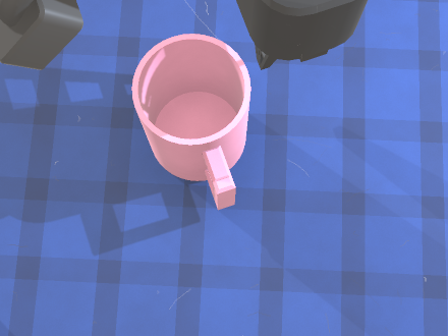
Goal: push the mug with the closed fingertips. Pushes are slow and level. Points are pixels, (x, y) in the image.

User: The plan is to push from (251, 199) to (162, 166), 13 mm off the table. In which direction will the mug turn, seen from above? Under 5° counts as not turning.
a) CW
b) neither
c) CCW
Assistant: a
